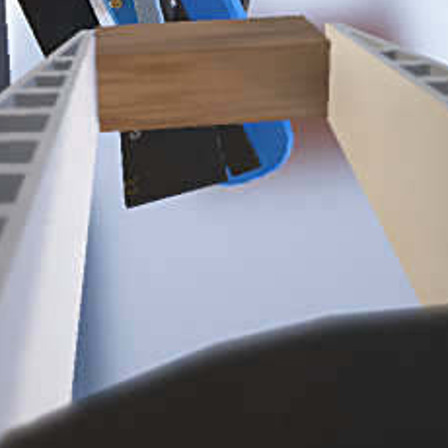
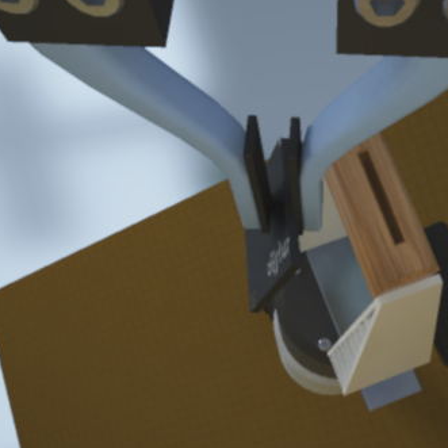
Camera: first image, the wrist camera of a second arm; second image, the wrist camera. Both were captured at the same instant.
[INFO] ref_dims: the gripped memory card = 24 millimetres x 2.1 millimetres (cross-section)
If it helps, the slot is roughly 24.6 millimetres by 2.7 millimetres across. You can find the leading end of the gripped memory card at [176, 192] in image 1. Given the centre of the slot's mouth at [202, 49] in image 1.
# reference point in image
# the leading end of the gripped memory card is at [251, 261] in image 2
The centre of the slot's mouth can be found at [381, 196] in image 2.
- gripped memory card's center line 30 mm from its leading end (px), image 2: [287, 205]
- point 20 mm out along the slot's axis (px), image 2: [399, 160]
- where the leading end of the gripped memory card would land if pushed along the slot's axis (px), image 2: [252, 265]
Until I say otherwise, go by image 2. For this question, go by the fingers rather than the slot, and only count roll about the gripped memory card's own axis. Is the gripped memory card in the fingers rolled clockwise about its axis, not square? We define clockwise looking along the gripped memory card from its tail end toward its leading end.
no
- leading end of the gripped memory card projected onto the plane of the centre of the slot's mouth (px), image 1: [179, 204]
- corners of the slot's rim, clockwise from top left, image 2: [358, 152], [368, 149], [406, 240], [395, 244]
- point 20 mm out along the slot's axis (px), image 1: [187, 17]
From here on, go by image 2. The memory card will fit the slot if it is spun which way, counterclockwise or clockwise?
counterclockwise
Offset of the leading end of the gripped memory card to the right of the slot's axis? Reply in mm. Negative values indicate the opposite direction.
-27.0
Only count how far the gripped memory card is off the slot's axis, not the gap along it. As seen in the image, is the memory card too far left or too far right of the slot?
Too far left
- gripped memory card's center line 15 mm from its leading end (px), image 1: [168, 141]
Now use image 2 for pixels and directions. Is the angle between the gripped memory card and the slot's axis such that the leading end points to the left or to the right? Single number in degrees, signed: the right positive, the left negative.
-14
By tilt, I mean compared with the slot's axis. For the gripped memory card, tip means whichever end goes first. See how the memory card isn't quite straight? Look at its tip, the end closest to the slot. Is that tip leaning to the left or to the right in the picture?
Left
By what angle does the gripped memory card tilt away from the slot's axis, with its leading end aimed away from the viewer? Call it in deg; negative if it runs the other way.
-9
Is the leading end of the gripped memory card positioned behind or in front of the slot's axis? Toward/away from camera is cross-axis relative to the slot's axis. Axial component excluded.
in front
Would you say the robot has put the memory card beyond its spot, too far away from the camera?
No
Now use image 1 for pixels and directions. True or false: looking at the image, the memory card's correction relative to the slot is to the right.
True
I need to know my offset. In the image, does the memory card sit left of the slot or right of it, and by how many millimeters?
Left of it, 14.2 mm
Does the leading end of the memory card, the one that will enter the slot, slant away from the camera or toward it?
away
